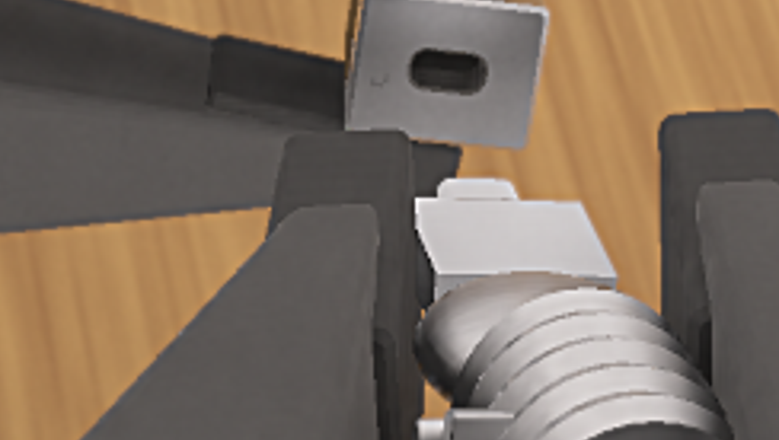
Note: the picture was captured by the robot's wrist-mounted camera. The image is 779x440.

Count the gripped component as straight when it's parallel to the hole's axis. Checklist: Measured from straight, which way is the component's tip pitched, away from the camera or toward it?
The tip is pitched 2° toward the camera.
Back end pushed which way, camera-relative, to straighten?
Toward the camera.
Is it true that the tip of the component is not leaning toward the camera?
No
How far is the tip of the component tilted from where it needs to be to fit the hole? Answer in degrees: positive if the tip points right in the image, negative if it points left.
-6°
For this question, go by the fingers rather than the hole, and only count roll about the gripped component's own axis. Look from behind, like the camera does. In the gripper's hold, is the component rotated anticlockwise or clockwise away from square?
It's rotated clockwise by 9 degrees.
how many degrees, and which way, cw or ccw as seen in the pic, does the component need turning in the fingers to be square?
9° ccw
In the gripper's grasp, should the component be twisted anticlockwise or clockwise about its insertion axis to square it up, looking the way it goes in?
Anticlockwise
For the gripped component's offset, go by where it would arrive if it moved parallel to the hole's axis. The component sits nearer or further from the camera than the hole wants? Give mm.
Further, 1.3 mm.
